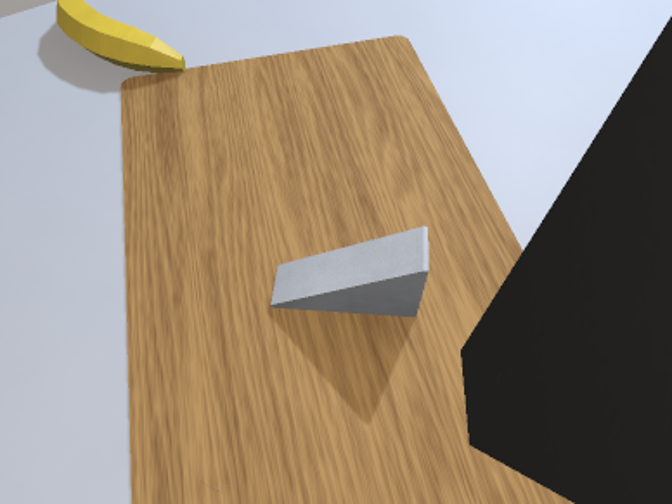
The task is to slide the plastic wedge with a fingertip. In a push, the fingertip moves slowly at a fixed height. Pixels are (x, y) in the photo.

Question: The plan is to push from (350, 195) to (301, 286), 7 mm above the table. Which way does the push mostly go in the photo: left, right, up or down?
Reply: down

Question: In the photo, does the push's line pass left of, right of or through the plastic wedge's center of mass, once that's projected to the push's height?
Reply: Left of it

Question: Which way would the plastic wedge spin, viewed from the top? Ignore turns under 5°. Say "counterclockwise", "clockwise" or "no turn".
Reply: counterclockwise
